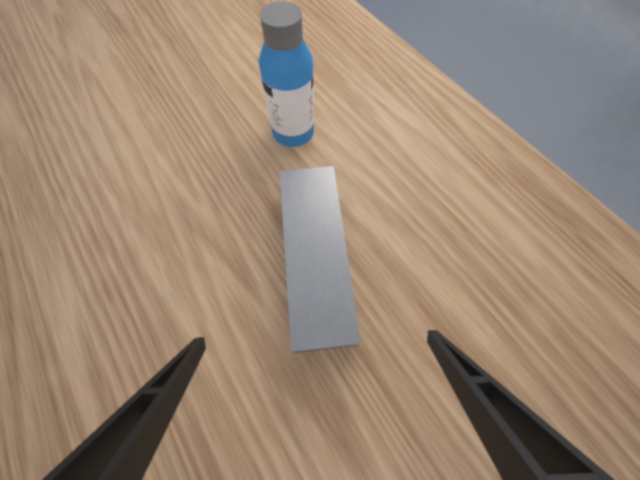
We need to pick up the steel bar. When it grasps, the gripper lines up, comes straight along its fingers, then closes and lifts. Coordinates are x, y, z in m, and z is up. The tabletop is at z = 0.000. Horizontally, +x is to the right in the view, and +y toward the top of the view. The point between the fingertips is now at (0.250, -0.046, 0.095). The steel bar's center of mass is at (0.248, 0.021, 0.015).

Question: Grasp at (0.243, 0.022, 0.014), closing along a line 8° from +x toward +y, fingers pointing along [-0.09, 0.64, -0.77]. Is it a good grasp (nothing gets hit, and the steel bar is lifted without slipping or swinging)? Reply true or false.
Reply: true
